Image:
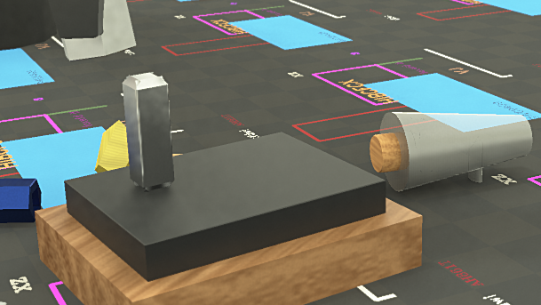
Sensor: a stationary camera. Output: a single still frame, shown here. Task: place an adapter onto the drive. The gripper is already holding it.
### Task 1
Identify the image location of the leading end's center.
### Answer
[100, 51]

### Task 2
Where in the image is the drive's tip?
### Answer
[144, 76]

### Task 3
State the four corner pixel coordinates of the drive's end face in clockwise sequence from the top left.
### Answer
[125, 75], [151, 71], [163, 76], [137, 81]

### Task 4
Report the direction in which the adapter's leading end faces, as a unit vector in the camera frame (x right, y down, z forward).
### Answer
[0.18, 0.95, 0.27]

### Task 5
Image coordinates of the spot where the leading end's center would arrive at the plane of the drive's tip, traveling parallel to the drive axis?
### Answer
[101, 57]

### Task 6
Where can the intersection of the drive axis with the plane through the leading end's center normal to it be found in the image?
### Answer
[143, 69]

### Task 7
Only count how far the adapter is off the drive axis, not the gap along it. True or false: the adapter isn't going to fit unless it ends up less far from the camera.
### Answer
True

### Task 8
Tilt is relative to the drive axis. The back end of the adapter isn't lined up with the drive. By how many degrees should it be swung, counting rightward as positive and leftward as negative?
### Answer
+8°

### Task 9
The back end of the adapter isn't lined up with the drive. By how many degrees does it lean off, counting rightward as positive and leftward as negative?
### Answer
-8°

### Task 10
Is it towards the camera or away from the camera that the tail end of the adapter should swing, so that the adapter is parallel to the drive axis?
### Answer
Towards

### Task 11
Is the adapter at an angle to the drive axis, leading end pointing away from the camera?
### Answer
No
